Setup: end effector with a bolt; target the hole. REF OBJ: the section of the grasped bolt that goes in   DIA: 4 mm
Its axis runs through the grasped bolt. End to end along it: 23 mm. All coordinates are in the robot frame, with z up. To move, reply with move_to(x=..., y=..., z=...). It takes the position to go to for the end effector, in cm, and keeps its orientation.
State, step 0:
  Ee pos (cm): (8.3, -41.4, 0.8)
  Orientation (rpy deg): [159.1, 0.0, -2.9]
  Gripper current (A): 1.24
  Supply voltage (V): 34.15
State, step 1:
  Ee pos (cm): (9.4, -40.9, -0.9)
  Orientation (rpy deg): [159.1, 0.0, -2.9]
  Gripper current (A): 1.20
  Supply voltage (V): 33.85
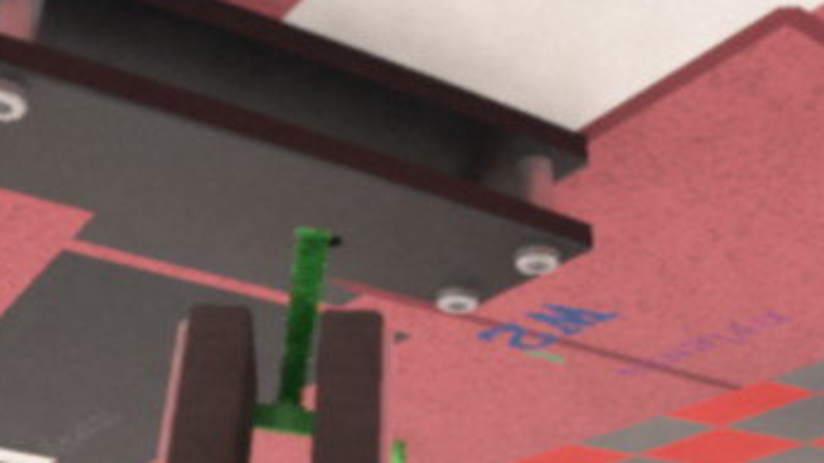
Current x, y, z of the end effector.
(9.4, -40.9, -0.9)
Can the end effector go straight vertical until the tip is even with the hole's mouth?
move_to(x=9.4, y=-40.9, z=-1.9)
